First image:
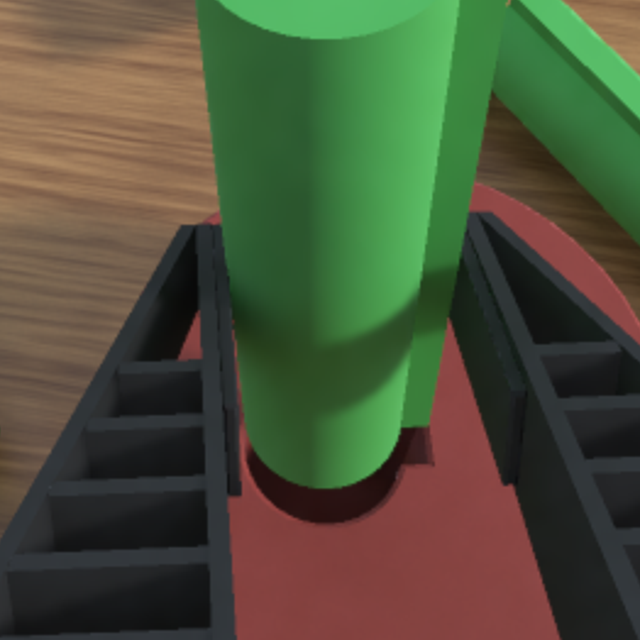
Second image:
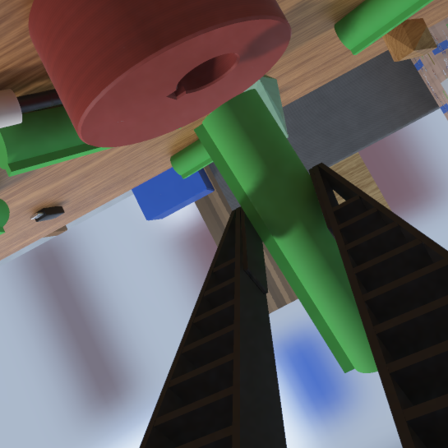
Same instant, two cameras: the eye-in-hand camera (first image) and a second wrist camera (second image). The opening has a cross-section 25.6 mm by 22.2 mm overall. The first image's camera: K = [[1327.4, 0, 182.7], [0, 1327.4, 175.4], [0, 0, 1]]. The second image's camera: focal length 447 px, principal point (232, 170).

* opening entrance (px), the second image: (208, 74)
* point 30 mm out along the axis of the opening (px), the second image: (251, 153)
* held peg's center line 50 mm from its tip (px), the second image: (311, 237)
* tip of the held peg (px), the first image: (322, 412)
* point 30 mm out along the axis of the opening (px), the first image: (338, 370)
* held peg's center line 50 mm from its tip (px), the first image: (324, 219)
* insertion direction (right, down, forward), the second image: [-0.47, -0.88, 0.11]
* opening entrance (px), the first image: (323, 443)
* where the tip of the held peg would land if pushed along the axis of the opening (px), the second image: (210, 73)
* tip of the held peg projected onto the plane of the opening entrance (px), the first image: (316, 441)
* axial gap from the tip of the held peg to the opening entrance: 13.0 mm
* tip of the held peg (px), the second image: (229, 106)

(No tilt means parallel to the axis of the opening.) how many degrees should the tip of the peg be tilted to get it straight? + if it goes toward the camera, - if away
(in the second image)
-4°

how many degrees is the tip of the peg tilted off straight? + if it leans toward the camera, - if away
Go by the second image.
+4°

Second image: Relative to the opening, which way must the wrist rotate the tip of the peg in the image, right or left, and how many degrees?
Right, 4 degrees

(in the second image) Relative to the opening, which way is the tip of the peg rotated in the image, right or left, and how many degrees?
Left, 4 degrees

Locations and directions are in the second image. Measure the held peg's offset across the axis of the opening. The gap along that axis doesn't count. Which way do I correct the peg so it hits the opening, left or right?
left

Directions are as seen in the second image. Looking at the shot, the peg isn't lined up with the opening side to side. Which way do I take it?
Left

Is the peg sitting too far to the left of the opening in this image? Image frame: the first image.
Yes

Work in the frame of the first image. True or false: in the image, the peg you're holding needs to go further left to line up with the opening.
False

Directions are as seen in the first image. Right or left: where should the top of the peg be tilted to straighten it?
right
